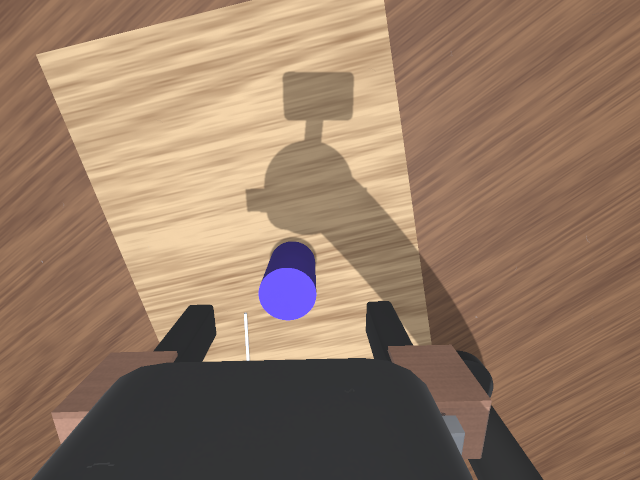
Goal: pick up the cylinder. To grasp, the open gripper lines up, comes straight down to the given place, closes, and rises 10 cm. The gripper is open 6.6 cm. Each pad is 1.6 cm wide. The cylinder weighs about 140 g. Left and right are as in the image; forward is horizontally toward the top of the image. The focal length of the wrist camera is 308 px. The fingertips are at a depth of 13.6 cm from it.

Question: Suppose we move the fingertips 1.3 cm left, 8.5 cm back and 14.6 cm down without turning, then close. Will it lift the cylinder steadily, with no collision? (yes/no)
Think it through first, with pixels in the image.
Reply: Open fingertips: [255, 317] and [323, 316]
Their height above the table: 5.7 cm
Way in: clear.
Between the pads: nothing. They close 0.2 cm to the side of it.
Answer: no

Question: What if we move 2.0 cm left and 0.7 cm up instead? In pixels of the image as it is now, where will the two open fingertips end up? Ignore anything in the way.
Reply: [162, 329] and [321, 326]

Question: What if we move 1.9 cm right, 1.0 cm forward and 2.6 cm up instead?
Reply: [244, 332] and [432, 328]

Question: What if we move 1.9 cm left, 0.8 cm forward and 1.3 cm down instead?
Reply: [180, 290] and [321, 287]

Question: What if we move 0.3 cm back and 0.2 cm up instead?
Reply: [214, 328] and [366, 325]
